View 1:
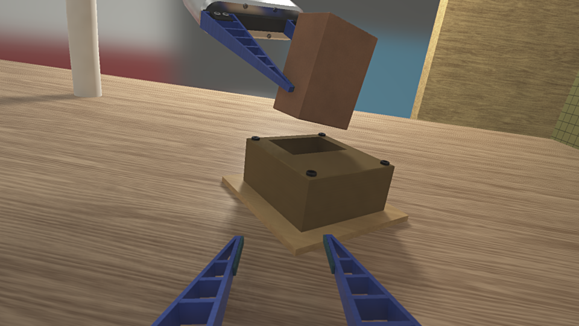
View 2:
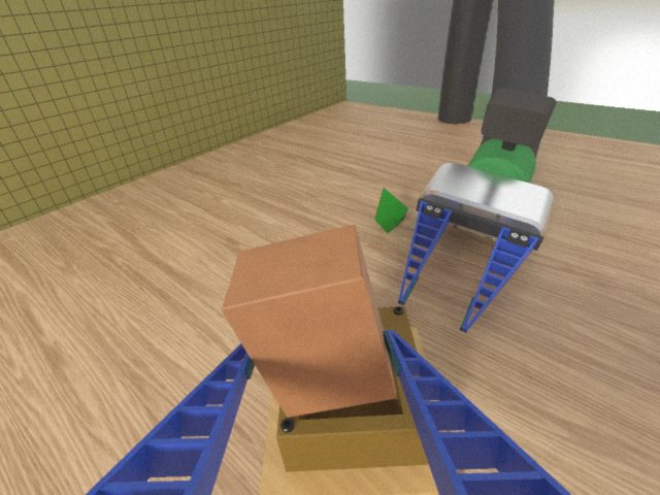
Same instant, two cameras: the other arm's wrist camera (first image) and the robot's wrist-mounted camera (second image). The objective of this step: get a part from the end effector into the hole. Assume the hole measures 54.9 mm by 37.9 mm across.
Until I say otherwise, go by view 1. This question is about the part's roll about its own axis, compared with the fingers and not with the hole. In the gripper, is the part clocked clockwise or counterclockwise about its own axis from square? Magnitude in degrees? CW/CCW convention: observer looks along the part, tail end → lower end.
0 degrees
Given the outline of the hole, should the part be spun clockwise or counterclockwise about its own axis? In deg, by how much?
0 degrees
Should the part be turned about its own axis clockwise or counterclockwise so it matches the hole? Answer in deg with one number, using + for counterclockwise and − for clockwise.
0
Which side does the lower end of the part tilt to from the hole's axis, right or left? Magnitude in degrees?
left, 9 degrees
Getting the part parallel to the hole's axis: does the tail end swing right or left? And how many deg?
left, 9 degrees
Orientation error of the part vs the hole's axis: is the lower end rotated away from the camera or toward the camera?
toward
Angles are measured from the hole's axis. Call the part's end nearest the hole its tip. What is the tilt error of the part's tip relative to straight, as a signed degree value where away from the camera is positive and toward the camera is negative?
-7°
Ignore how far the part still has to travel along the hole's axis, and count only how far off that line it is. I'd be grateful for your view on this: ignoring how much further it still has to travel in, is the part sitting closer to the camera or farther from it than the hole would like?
farther
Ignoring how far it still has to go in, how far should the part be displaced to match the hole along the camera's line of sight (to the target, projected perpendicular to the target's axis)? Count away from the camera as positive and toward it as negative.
-8.5 mm
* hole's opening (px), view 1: (307, 144)
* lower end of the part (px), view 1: (310, 119)
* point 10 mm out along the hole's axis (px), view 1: (309, 133)
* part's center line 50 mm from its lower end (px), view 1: (328, 59)
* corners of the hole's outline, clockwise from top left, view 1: (268, 139), (319, 136), (347, 149), (293, 154)
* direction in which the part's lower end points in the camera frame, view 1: [-0.28, 0.93, 0.23]
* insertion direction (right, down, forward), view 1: [-0.12, 0.93, 0.34]
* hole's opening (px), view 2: (348, 385)
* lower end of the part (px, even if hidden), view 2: (339, 375)
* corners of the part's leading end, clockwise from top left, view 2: (293, 356), (384, 338), (395, 398), (288, 416)
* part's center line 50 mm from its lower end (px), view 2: (311, 308)
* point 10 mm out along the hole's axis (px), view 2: (347, 374)
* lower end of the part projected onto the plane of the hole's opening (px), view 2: (341, 397)
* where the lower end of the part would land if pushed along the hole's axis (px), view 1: (306, 141)
